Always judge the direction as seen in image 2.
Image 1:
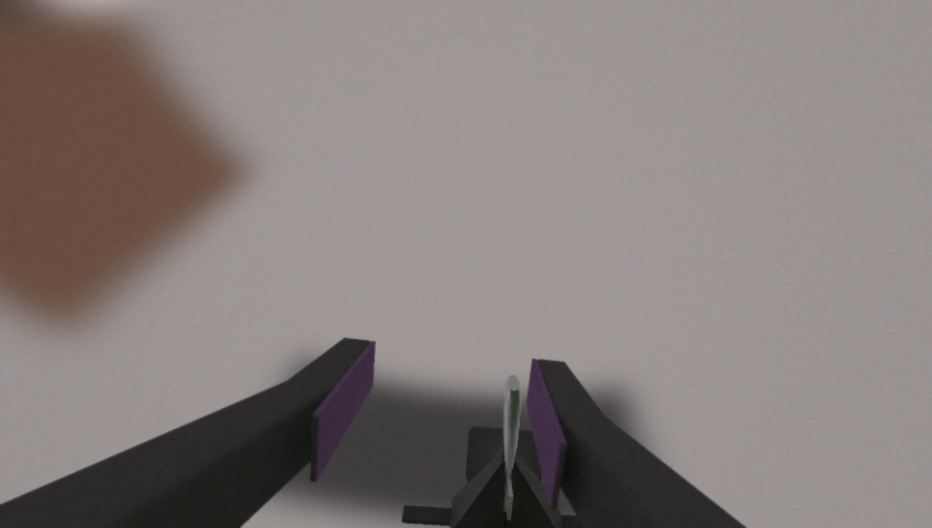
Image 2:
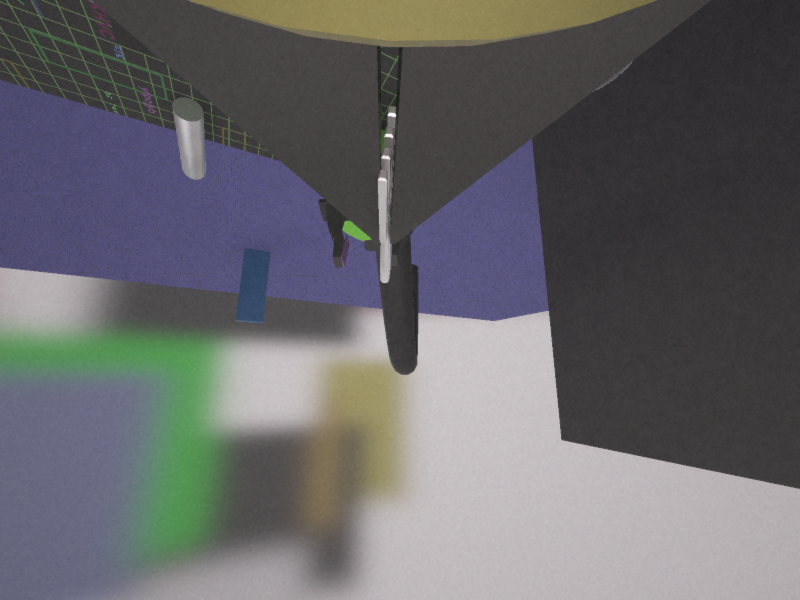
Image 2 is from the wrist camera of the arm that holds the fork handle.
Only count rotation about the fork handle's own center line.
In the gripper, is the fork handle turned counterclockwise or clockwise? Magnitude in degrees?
Clockwise, 6°
